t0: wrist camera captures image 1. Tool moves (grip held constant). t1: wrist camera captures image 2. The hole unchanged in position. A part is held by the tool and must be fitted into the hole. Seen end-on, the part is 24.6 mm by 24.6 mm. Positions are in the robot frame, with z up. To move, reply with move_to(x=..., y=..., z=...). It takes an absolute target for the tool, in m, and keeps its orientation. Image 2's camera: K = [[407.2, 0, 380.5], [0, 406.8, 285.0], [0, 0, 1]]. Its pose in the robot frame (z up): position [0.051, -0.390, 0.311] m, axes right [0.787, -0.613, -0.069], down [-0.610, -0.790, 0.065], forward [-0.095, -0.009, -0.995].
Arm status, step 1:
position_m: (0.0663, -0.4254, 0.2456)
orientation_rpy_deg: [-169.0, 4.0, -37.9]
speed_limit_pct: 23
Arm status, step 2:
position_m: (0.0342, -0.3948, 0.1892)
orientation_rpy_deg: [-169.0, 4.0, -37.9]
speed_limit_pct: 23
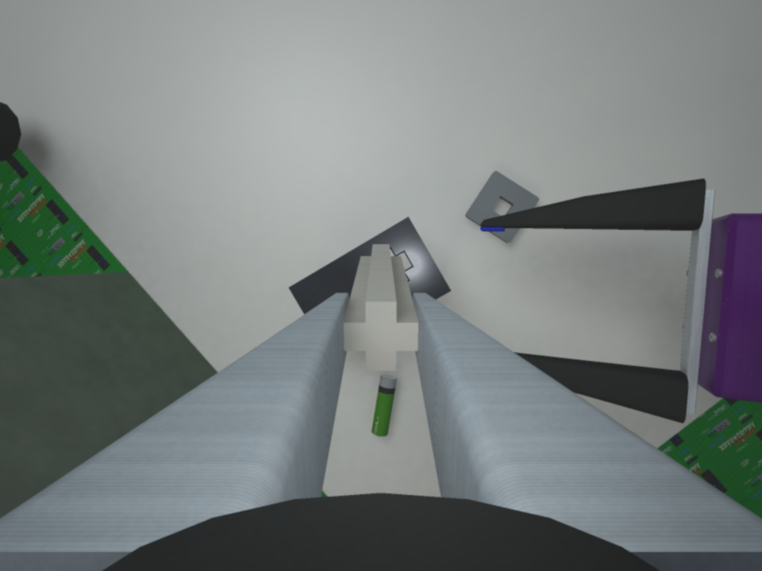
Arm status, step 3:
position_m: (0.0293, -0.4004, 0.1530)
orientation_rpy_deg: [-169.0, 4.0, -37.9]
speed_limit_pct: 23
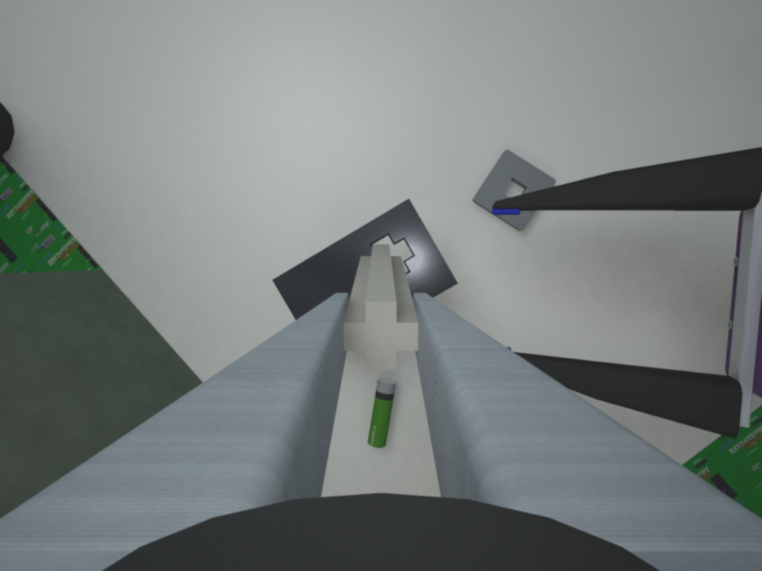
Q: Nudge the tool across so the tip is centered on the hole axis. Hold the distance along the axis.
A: move_to(x=0.0360, y=-0.4007, z=0.1530)

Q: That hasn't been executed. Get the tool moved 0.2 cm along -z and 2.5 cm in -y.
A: move_to(x=0.0293, y=-0.4254, z=0.1510)

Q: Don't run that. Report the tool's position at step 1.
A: (0.0663, -0.4254, 0.2456)

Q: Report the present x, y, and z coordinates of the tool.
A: (0.0293, -0.4004, 0.1530)
